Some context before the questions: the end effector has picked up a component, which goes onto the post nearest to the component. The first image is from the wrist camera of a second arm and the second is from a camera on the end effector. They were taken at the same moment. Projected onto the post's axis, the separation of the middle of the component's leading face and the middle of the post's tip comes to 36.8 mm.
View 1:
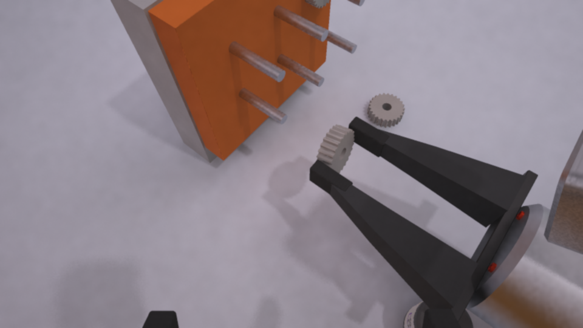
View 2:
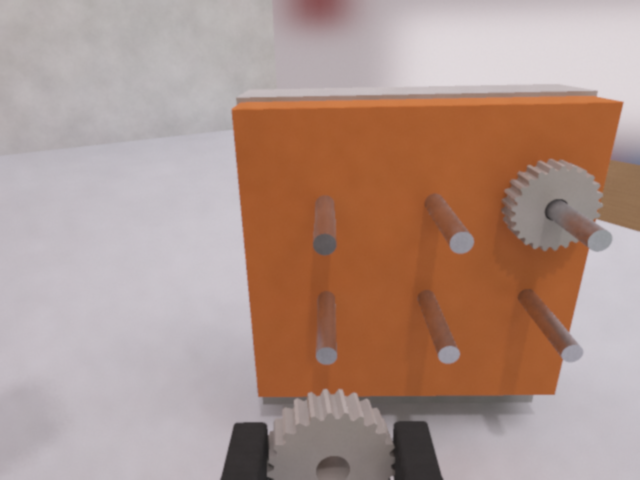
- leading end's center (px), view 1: (328, 148)
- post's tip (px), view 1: (284, 119)
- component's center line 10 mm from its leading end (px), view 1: (342, 154)
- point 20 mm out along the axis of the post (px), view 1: (307, 135)
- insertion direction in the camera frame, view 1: [-0.78, -0.54, 0.32]
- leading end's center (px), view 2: (328, 442)
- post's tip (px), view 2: (326, 356)
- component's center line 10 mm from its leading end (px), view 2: (332, 470)
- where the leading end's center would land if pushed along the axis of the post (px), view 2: (327, 356)
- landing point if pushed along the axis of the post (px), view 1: (284, 119)
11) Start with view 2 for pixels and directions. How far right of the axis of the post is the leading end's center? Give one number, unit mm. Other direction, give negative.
0.4
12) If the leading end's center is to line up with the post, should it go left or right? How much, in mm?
left, 0.4 mm
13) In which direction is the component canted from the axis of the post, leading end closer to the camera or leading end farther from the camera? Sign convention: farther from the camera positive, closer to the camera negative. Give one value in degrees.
9
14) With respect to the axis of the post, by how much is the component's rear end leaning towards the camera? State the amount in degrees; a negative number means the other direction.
9
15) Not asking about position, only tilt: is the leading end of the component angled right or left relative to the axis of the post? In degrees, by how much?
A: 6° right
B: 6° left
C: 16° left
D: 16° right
B
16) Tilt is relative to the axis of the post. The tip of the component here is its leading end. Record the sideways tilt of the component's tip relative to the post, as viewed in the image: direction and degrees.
Left, 6°
